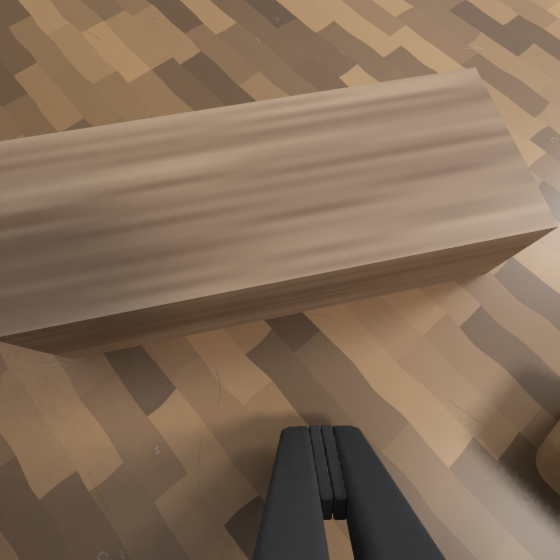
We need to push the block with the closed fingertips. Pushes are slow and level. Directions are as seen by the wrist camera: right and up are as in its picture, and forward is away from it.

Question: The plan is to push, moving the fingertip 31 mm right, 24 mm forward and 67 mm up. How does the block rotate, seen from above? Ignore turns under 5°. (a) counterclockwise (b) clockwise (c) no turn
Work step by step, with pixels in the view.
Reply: The push goes from (319, 434) to (416, 170).
In the view, it goes mostly up.
The center of mass is at (270, 215). Projected to the push's height, it's at (270, 231).
The push's line passes right of the center of mass.
Pushing up, right of the center of mass, turns it counterclockwise.
Answer: a

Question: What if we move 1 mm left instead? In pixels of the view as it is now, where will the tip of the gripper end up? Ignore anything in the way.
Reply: (314, 434)
